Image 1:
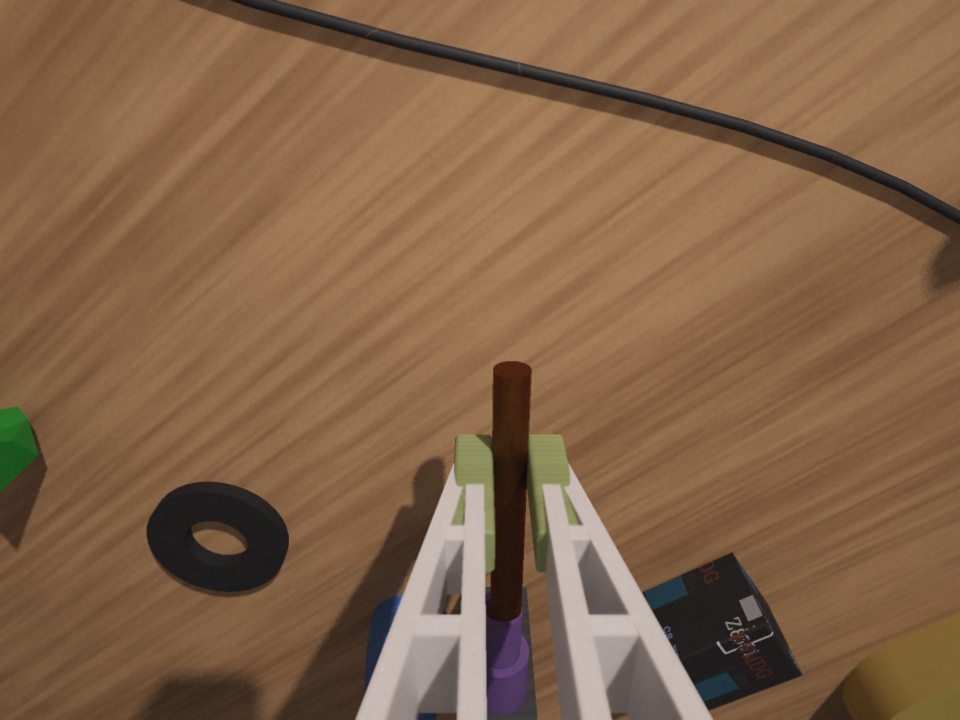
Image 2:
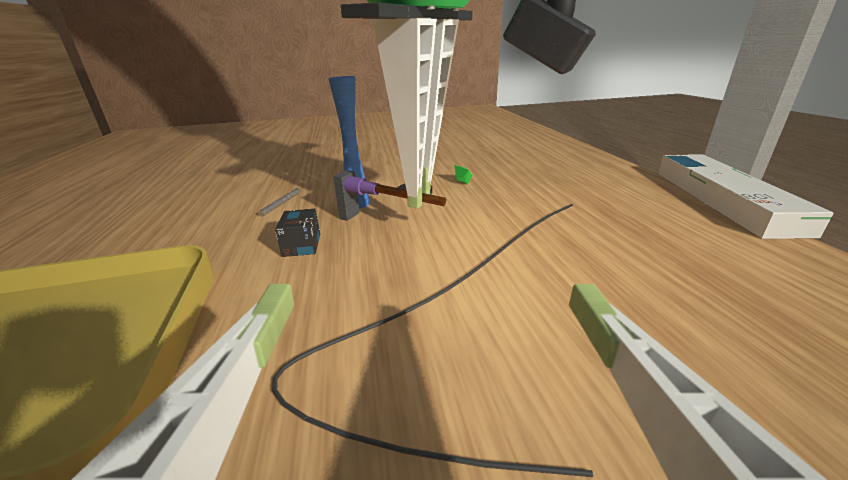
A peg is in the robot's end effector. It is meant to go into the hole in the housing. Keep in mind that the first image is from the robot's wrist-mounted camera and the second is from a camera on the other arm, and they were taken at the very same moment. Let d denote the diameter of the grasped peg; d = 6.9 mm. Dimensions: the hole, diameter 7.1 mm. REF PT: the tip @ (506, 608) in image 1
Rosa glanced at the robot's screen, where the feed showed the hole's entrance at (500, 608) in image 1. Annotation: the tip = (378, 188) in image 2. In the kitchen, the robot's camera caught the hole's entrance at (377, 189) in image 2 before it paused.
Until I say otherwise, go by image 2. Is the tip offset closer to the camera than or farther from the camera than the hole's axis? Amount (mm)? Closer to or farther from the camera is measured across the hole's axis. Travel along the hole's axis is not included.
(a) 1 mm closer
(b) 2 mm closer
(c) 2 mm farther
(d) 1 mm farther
b
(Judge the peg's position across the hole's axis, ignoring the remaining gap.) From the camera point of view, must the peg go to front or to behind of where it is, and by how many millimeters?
To behind, 2 mm
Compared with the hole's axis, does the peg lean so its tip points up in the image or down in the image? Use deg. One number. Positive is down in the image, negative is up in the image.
-2
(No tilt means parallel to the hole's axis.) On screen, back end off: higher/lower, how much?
Lower, 2°
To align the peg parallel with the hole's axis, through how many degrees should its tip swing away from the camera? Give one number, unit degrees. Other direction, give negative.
1
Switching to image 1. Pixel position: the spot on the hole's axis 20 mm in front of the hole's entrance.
(502, 542)
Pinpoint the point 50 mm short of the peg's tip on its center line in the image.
(511, 413)
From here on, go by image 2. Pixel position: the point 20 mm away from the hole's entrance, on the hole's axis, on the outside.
(398, 192)
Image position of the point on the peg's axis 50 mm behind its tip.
(433, 199)
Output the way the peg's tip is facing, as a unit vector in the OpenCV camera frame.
[-0.88, -0.23, 0.43]
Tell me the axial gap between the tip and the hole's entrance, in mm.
2 mm
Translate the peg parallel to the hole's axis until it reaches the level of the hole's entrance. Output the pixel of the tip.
(376, 187)
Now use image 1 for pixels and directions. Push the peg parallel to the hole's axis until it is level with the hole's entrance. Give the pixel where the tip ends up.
(505, 613)
